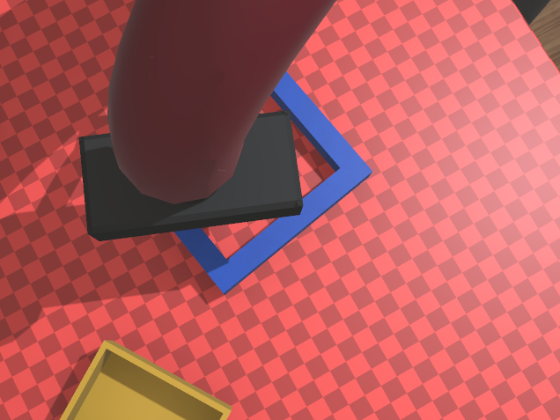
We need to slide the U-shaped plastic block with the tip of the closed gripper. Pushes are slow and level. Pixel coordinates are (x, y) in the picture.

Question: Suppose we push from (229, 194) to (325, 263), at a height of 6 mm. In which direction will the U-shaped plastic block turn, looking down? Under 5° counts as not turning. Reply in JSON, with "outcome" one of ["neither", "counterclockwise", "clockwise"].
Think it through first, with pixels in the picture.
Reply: In the picture, it goes mostly right.
The center of mass is at (265, 194).
The push's line passes below the center of mass.
Pushing right, below the center of mass, turns it counterclockwise.
Answer: {"outcome": "counterclockwise"}
